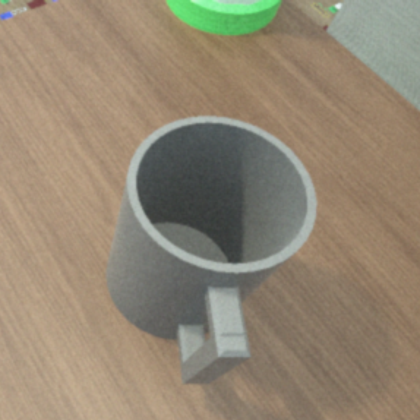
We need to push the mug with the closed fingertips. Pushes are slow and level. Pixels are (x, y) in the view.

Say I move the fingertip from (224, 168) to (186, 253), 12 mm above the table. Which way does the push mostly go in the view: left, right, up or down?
down

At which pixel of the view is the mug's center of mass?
(189, 257)

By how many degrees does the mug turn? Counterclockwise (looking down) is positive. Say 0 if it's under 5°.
0
